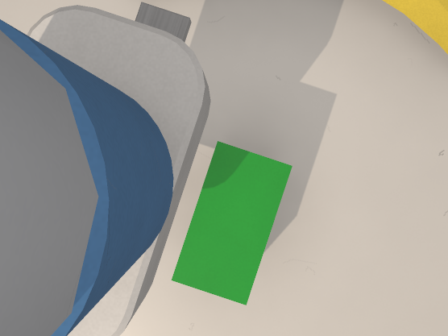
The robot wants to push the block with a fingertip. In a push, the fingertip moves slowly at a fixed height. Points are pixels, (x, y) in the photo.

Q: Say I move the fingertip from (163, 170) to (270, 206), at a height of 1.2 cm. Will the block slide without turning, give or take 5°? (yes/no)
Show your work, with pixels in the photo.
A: In the photo, it goes mostly right.
The center of mass is at (232, 215).
The push's line passes above the center of mass.
Pushing right, above the center of mass, turns it clockwise.
Answer: no
